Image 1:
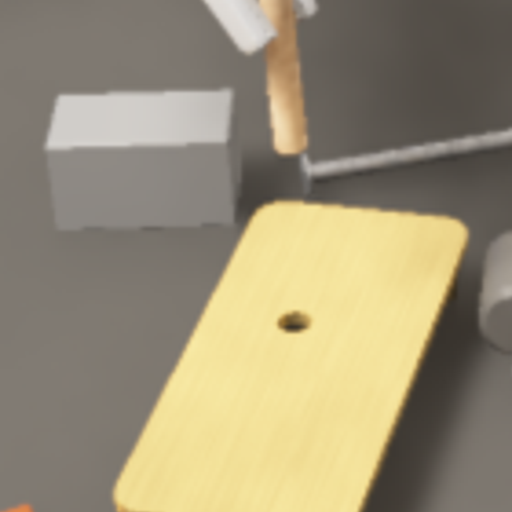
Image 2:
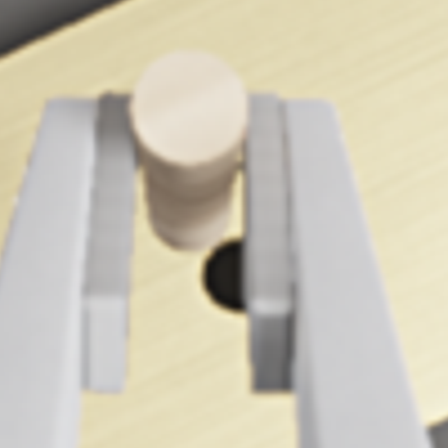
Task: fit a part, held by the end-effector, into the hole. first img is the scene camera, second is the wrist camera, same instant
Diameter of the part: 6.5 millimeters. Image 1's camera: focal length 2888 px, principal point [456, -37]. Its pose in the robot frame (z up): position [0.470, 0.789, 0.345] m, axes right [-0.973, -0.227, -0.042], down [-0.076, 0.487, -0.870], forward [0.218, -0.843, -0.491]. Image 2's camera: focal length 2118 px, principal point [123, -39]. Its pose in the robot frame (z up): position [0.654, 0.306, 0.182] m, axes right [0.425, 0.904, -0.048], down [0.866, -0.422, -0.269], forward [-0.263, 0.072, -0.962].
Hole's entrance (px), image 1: [294, 322]
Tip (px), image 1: [291, 145]
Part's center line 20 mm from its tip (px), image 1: [282, 62]
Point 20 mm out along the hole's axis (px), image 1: [287, 244]
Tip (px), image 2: [188, 210]
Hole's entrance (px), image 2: [239, 274]
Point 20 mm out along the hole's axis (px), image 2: [240, 245]
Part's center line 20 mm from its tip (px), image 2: [189, 166]
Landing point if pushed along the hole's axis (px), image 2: [197, 279]
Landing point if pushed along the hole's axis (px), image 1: [305, 312]
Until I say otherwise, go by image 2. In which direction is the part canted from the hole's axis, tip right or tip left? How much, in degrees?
1° left
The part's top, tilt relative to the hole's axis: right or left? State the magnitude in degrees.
1° right
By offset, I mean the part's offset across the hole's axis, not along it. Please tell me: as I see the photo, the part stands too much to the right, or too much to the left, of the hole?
Too much to the left
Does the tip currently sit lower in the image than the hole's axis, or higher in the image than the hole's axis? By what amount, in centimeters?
0.0 cm
